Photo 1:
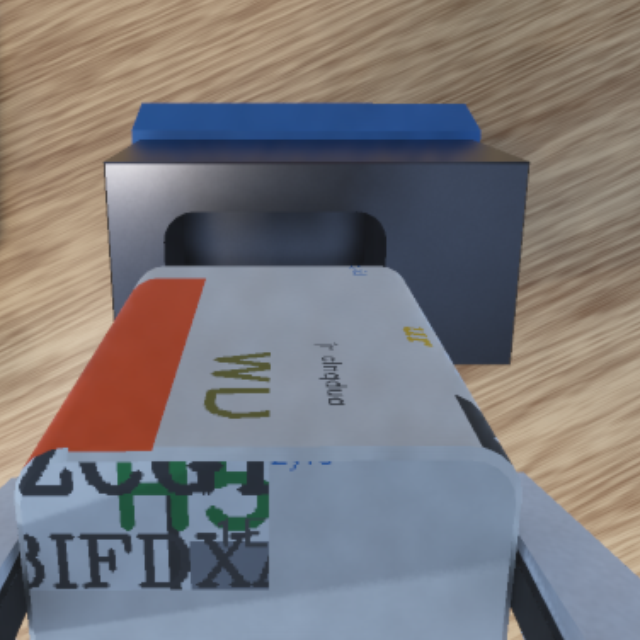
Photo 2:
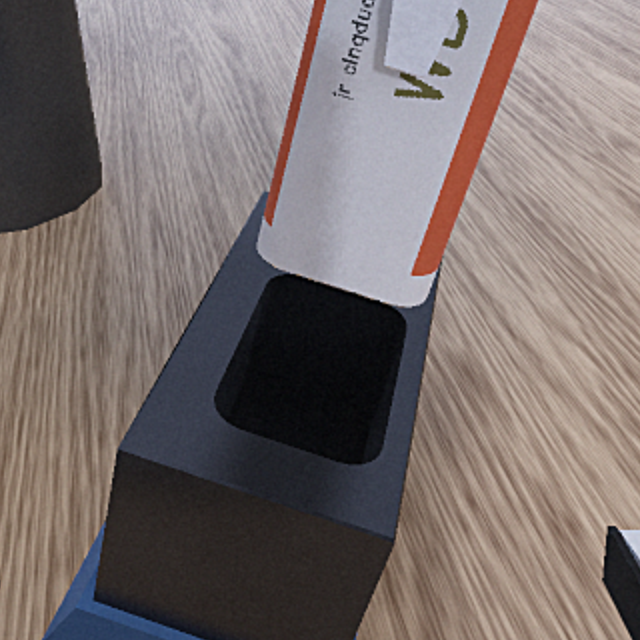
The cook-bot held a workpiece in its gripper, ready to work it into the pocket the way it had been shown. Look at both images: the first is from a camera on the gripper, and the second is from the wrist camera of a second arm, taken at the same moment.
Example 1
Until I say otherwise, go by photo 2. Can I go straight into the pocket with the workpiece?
Yes. It's lined up and straight, so slide it straight in.
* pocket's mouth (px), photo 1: (275, 281)
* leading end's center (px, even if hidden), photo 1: (271, 343)
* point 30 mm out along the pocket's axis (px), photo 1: (277, 335)
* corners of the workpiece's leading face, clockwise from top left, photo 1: (140, 269), (402, 269), (395, 413), (147, 413)
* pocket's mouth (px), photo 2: (319, 358)
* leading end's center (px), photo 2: (359, 217)
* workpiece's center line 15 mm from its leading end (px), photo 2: (382, 144)
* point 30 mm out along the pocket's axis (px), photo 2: (356, 234)
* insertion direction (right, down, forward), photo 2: [-0.23, 0.83, 0.51]
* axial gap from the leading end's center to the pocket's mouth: 34.2 mm
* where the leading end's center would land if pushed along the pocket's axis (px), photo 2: (316, 360)
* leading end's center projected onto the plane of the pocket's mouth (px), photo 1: (271, 279)
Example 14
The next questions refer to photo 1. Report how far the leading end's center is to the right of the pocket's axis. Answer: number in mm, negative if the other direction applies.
-0.9
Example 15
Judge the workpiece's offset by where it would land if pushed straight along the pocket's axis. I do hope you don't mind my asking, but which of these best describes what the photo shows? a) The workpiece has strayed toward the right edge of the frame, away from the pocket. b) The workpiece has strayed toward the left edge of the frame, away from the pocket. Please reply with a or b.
b
